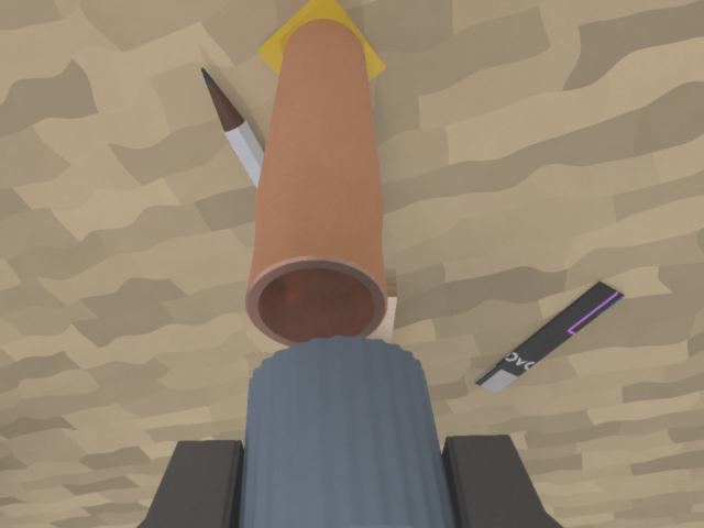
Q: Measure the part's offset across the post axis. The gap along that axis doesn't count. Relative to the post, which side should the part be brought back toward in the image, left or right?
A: Left
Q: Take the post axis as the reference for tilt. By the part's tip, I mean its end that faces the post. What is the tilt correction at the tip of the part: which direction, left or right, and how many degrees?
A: Right, 3°
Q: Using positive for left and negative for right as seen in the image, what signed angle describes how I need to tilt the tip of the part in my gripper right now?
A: -3°
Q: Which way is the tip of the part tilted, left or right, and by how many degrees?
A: Left, 3 degrees
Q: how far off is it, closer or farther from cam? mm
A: farther, 10 mm
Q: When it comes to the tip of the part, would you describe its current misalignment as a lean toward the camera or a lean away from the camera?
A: Toward
